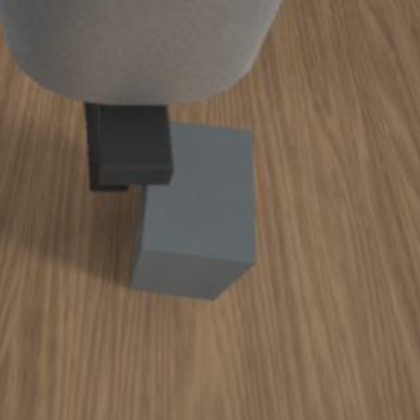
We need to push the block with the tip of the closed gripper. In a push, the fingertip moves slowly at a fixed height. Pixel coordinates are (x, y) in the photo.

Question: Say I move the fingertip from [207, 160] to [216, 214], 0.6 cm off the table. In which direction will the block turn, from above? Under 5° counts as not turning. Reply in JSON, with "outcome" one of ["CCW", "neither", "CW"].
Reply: {"outcome": "CW"}

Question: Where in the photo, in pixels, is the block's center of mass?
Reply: [186, 216]

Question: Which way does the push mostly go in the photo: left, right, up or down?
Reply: down
